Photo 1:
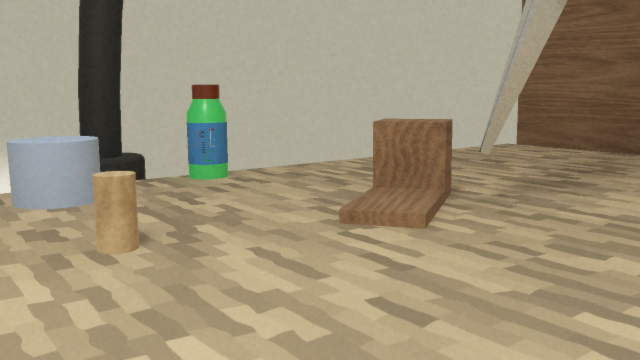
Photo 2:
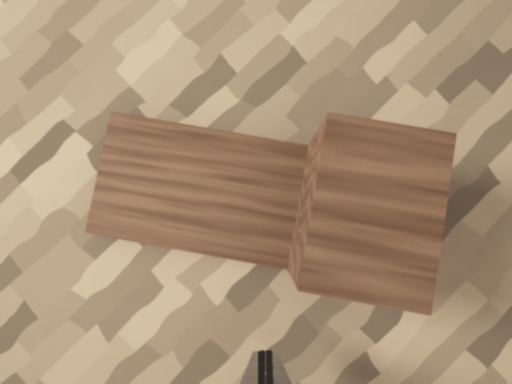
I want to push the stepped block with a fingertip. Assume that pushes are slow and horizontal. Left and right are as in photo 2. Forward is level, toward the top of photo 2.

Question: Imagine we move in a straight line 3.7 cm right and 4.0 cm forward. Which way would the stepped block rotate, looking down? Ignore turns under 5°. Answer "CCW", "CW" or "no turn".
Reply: CCW

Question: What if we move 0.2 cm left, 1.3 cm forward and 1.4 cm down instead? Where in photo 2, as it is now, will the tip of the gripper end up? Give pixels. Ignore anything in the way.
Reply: [259, 312]
